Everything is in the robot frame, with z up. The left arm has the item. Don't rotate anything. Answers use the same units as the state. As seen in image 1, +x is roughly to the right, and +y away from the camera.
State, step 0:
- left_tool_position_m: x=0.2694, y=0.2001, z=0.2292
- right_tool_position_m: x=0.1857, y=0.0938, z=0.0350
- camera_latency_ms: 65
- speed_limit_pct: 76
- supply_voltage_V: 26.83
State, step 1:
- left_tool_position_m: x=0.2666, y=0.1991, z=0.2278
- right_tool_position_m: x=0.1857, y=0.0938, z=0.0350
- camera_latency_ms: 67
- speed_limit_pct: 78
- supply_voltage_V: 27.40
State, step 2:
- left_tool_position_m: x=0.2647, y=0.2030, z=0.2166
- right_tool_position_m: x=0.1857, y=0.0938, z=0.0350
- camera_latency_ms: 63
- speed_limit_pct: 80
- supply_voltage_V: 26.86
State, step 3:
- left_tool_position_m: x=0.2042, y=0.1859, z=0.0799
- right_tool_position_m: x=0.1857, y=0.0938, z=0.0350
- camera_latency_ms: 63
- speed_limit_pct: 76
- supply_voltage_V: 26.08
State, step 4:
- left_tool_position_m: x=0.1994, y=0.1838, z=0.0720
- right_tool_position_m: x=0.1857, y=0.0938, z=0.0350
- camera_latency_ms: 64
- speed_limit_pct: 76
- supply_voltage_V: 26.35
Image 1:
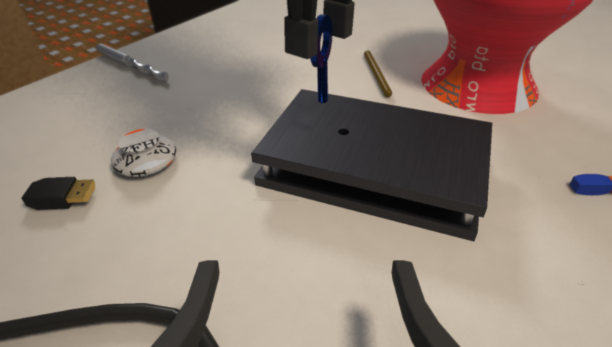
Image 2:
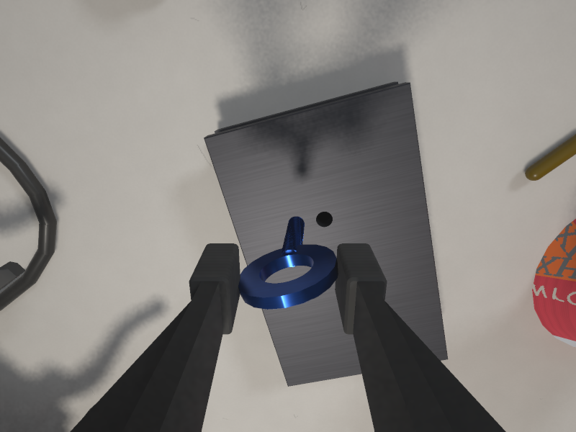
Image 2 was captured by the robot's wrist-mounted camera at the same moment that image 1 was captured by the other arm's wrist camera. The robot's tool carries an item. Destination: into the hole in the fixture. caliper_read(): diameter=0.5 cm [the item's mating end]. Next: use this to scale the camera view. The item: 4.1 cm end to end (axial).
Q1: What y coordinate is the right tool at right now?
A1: 0.0938 m
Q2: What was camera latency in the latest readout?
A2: 64 ms
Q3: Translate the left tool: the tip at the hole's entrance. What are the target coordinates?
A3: x=0.2107, y=0.1868, z=0.0509
